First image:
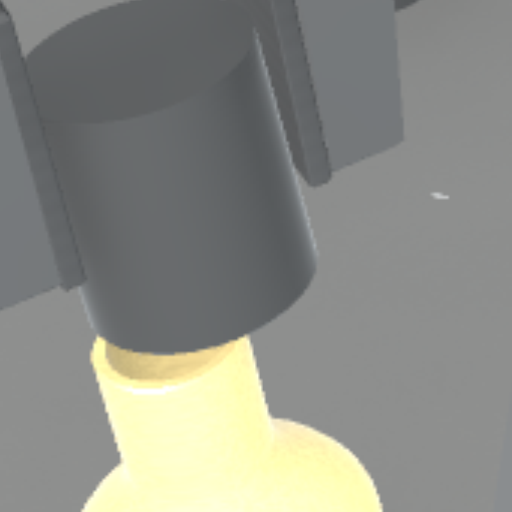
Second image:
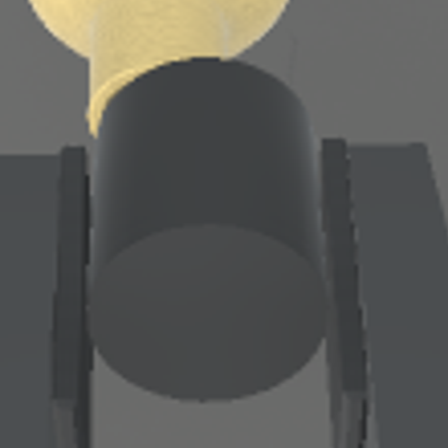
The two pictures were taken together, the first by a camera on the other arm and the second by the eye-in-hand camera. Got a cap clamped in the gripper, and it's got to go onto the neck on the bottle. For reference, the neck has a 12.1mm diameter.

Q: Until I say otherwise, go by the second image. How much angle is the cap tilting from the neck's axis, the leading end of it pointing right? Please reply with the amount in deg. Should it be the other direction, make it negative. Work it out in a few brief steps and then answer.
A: Leading end at x=205, y=144
20 mm back along its center line: x=207, y=307
If it were straight, that would be at x=209, y=324
The difference has a component of 2.2 px left
At about 13.14 px/mm, that's 2.2 / 13.14 = 0.2 mm
Its rear end leans asin(0.2 / 20) = 1° that way, so its leading end points right
Answer: 1
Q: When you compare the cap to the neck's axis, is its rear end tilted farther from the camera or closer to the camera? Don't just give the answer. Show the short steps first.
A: If it were straight, the cap would be seen about 43° from end-on
It's seen about 38° from end-on
Its rear end leans 43 - 38 = 5° closer to the camera, so its leading end points farther from the camera
Answer: Closer
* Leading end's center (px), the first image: x=203, y=285
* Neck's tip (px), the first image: x=167, y=338
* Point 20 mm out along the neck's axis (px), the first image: x=110, y=135
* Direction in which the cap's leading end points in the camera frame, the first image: [0.17, 0.86, 0.48]
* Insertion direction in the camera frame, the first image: [0.12, 0.83, 0.55]
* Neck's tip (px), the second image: x=159, y=120
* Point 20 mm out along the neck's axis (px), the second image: x=159, y=294
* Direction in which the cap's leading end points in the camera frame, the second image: [0.03, -0.63, 0.78]
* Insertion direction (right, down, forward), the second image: [0.02, -0.70, 0.71]
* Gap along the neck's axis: 3.4 mm
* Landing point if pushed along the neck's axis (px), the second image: x=204, y=117
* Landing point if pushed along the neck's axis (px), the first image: x=212, y=317
